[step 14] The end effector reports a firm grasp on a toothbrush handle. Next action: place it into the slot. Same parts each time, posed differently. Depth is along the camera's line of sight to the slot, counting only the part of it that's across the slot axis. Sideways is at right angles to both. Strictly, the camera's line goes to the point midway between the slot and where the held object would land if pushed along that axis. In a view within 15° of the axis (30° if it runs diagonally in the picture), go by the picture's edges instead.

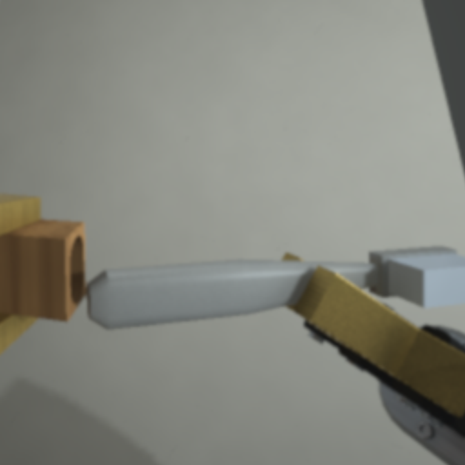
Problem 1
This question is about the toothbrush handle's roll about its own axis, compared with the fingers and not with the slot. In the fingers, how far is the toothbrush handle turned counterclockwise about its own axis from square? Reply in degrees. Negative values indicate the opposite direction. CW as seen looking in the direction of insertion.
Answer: 0

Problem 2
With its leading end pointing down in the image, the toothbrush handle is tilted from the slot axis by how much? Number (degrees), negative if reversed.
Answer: 11

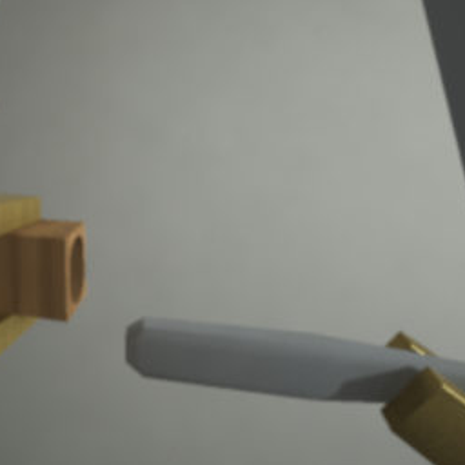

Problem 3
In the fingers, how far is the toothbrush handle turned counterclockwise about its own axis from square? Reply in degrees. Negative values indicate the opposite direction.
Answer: 0

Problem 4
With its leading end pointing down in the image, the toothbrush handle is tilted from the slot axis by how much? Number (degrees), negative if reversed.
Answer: 2

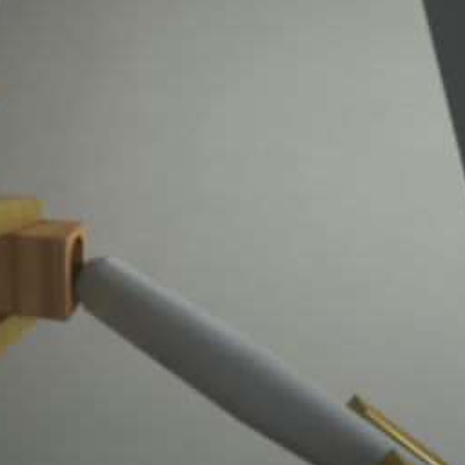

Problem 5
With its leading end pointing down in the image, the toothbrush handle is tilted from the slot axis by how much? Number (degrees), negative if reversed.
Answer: -24

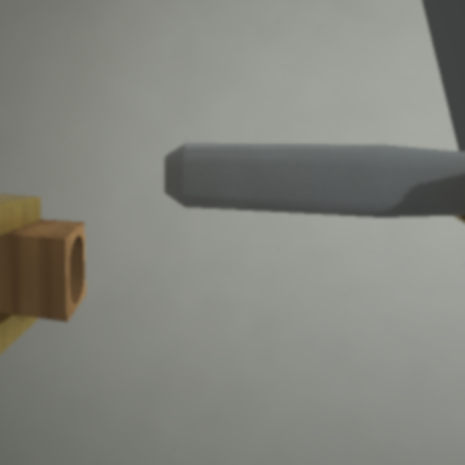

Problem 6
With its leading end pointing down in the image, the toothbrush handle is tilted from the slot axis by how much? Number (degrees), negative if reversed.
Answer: 0

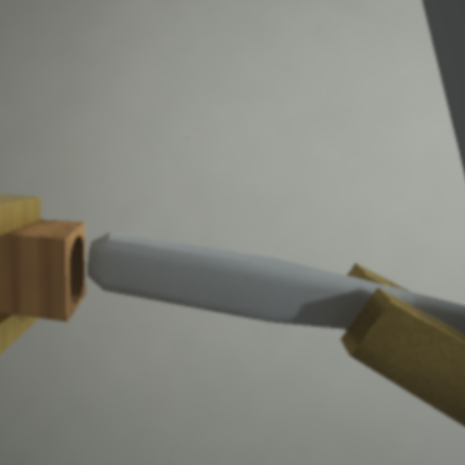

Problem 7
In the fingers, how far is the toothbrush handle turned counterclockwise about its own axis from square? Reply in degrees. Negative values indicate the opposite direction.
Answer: 0

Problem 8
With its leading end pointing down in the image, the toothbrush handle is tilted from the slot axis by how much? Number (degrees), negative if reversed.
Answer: -4

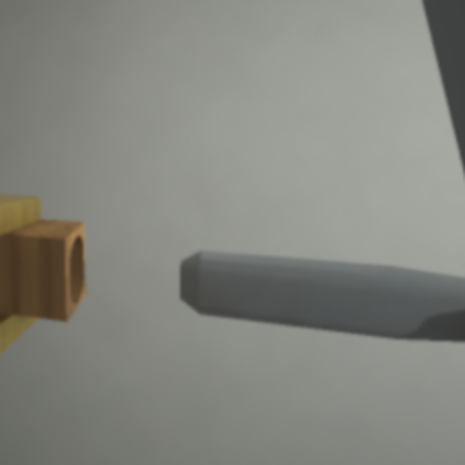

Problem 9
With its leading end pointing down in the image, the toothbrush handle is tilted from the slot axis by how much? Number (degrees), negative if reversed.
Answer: 0

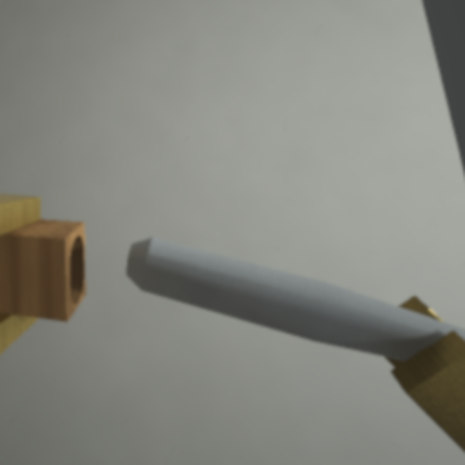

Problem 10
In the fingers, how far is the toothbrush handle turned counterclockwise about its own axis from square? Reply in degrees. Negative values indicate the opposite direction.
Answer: 26

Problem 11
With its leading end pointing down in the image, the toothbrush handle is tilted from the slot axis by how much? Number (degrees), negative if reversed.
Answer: -10
